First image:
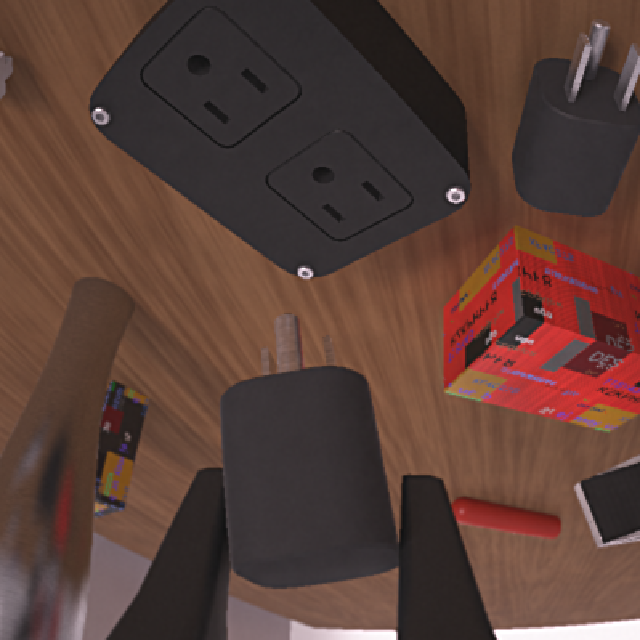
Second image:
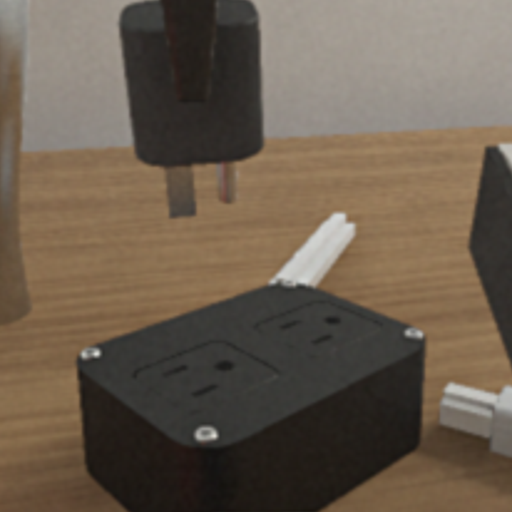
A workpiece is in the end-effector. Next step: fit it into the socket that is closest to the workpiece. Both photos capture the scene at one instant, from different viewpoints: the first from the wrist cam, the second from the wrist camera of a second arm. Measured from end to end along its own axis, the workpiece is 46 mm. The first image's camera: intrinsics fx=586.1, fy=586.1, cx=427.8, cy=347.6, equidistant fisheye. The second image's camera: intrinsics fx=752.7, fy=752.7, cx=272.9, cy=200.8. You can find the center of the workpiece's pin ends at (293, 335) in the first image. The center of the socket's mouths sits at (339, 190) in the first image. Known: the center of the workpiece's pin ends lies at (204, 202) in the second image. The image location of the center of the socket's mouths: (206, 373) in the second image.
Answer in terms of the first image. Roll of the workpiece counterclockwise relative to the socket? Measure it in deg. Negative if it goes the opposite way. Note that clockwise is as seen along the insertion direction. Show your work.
Across its tip, its midline runs from (258, 342) to (328, 329)
Matched to the socket, that would run from (269, 351) to (318, 319)
So it's rolled about 35° clockwise
Final answer: -35
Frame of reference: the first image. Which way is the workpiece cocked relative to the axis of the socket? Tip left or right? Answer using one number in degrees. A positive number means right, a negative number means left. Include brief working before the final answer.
Tip at (293, 335)
30 mm back along its center line: (309, 480)
If it were straight, that would be at (272, 480)
The difference has a component of 37.2 px right
At about 5.77 px/mm, that's 37.2 / 5.77 = 6.4 mm
Its tail end leans asin(6.4 / 30) = 12° that way, so its tip points left
Final answer: -12
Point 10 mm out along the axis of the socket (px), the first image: (334, 218)
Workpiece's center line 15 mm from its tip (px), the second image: (199, 145)
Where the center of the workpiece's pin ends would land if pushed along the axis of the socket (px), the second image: (209, 364)
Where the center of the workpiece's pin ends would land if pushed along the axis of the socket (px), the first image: (320, 187)
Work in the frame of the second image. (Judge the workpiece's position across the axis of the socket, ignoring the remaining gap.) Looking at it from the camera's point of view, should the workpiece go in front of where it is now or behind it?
front
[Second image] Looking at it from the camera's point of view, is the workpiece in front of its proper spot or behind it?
behind
